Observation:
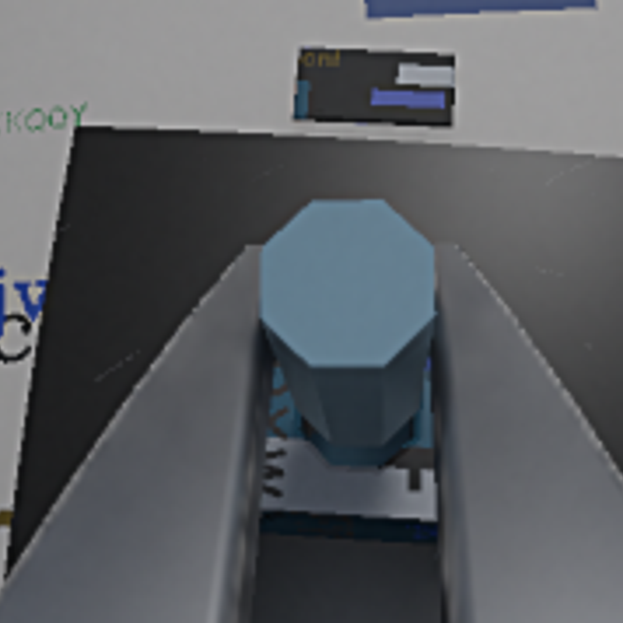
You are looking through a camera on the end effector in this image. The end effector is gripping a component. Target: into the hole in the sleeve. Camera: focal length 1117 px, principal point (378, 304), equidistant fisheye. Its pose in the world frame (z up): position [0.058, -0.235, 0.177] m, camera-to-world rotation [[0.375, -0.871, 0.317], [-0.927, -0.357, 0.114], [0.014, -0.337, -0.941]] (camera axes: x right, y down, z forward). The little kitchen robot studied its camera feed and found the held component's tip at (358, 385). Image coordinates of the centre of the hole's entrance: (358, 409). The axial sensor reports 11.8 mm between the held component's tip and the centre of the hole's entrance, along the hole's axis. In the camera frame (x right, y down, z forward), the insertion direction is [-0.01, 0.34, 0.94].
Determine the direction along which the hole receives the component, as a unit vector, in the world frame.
[0.00, 0.00, -1.00]
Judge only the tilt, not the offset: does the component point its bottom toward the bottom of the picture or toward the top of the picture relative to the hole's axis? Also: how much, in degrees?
3.3° up
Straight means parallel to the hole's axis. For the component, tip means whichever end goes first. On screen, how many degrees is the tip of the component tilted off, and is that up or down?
3.3°, up
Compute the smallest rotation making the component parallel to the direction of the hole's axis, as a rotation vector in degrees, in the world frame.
[0, 3, 0]
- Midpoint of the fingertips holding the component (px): (352, 272)
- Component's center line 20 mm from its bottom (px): (353, 343)
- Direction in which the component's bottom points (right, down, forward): [0.00, 0.28, 0.96]
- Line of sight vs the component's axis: 12.3°
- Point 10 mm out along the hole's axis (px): (358, 388)
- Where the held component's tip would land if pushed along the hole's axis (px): (358, 410)
